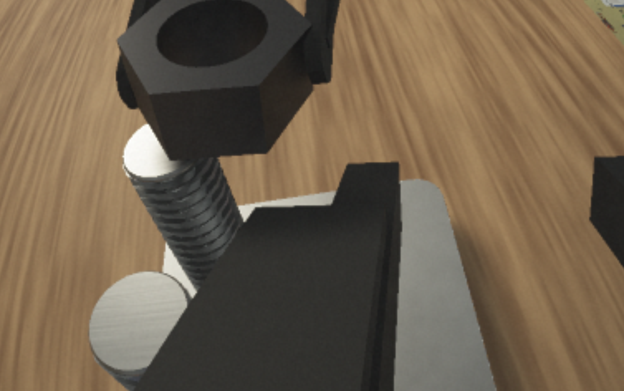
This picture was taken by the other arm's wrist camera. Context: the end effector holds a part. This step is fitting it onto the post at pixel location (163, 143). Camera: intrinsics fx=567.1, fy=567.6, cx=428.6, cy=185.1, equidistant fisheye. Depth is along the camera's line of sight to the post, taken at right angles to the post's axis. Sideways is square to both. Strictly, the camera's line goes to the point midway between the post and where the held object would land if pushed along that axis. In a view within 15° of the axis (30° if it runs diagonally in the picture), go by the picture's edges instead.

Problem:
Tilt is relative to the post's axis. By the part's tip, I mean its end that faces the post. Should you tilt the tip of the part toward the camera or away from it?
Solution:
toward
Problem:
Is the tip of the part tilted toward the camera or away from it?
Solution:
away
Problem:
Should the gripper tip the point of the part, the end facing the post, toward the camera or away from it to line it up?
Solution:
Toward the camera
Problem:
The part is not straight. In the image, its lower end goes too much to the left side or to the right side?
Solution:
left
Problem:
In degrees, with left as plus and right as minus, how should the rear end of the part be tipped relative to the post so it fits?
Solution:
+5.1°
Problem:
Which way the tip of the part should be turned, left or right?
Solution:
It should be turned to the right.
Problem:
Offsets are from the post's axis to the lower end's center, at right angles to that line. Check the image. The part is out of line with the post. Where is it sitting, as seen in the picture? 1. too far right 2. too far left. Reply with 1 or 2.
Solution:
1
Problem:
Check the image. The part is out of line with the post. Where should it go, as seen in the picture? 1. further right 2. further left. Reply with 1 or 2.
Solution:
2
